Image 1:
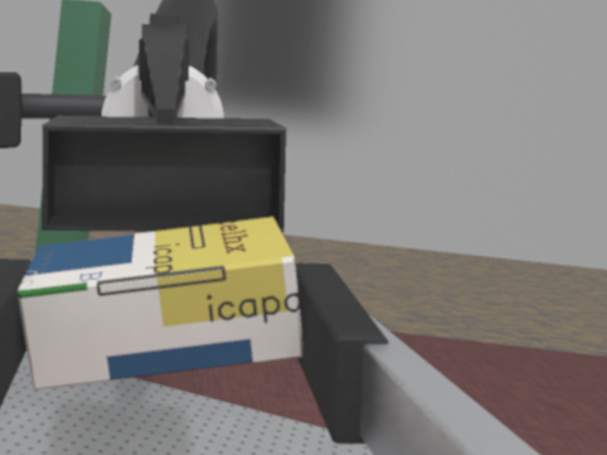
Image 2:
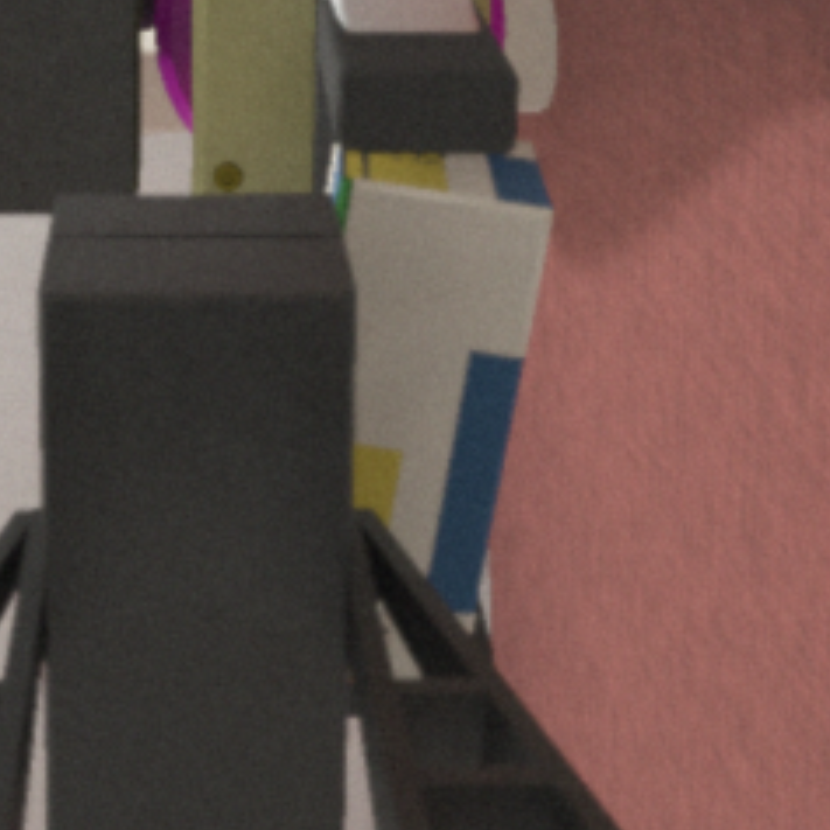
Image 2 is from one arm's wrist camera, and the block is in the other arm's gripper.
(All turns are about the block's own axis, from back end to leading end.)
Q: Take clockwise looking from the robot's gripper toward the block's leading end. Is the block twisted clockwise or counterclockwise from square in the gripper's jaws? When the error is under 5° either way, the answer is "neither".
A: Counterclockwise
